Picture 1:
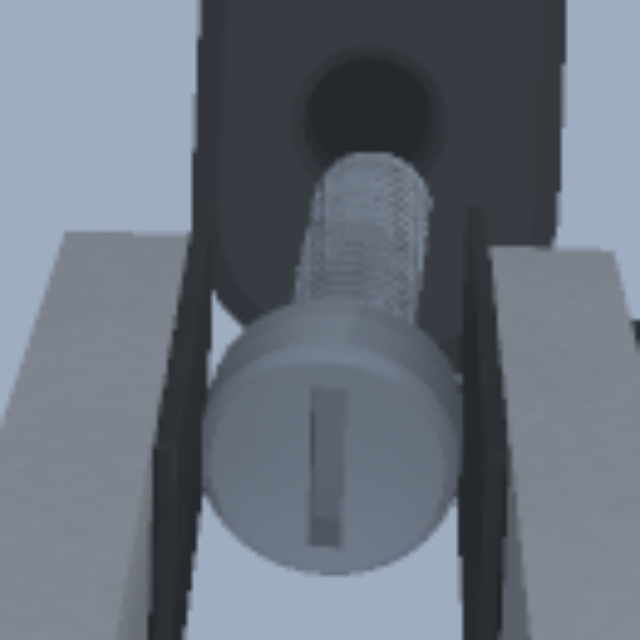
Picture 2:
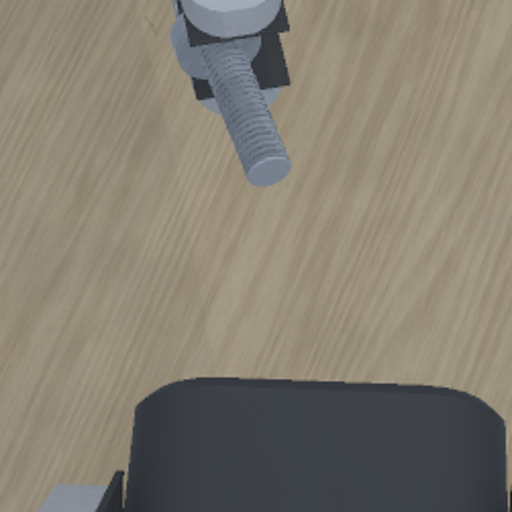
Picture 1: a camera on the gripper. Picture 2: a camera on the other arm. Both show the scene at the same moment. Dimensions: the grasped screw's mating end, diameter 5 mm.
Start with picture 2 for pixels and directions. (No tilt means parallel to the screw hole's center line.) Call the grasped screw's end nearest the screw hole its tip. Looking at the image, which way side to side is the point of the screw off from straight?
Right
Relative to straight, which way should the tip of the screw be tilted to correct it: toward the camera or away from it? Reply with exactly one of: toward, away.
away
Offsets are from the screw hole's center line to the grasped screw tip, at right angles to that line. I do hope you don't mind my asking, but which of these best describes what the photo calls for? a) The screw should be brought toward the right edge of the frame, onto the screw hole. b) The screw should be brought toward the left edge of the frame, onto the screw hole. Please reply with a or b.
a
